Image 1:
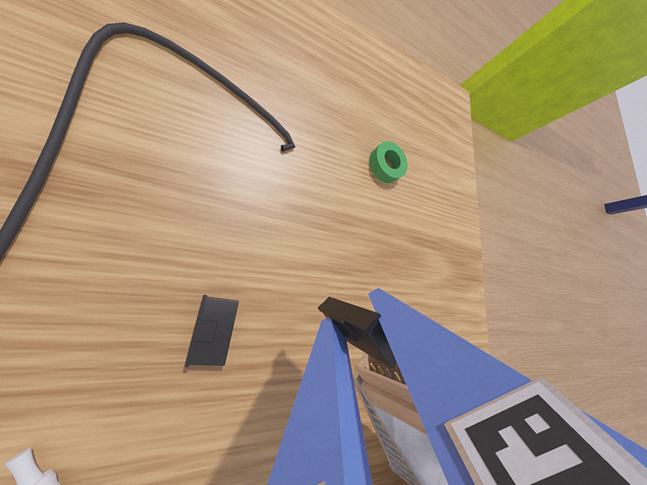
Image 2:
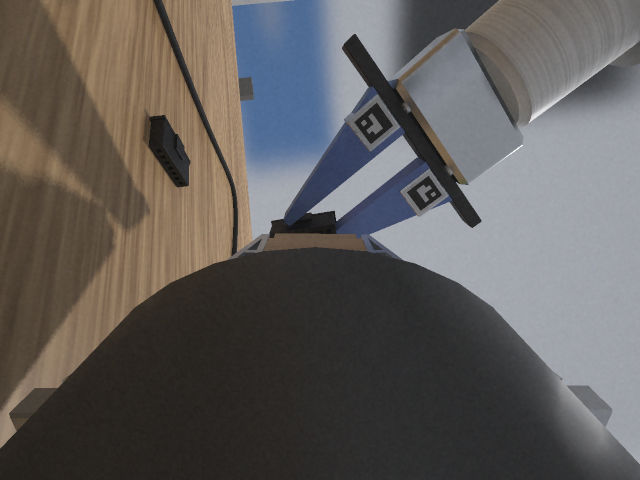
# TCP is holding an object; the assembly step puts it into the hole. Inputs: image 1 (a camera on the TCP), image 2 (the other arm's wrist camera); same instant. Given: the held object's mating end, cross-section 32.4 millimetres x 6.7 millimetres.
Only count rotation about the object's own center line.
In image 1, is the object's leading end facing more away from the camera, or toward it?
Away

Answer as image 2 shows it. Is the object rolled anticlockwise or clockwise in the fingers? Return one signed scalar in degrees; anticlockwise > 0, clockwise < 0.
-31

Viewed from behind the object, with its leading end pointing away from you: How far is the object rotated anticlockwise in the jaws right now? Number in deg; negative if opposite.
+31
